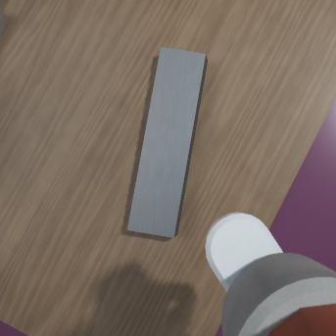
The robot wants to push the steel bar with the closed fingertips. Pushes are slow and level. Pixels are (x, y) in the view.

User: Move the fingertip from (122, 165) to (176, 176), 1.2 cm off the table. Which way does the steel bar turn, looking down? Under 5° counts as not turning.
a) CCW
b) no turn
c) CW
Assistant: a
